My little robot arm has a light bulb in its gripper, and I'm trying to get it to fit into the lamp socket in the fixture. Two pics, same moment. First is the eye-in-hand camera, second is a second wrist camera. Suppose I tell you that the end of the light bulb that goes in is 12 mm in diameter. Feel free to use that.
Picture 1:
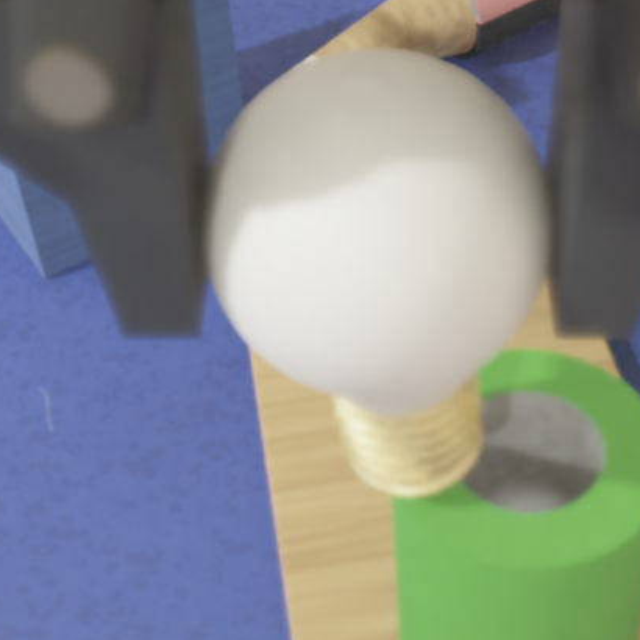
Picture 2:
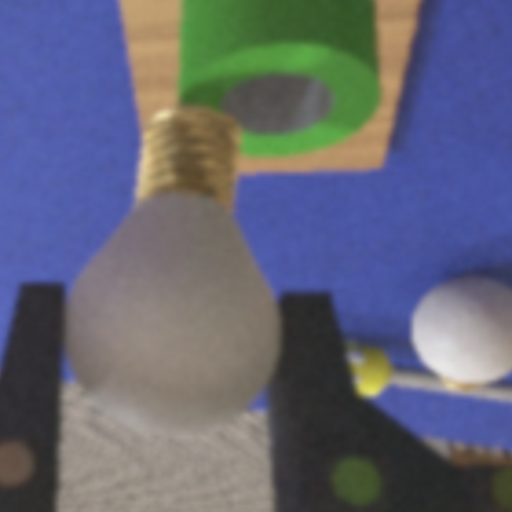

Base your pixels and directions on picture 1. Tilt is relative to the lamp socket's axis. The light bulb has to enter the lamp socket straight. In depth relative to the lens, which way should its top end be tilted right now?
Away from the lens

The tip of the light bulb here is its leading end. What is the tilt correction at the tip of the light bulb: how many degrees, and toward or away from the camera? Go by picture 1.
4.8° toward the camera

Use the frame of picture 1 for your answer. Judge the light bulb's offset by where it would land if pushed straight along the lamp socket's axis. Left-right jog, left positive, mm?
-9.7 mm

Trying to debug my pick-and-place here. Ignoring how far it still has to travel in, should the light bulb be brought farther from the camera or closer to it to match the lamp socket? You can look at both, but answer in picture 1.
Farther

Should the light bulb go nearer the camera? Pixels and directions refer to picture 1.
No

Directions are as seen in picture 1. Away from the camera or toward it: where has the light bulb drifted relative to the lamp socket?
Toward it

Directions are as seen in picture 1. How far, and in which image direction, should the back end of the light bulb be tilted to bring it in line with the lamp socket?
4.0° to the right

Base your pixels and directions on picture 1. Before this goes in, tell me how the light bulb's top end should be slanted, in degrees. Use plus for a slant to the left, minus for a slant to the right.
-4.0°
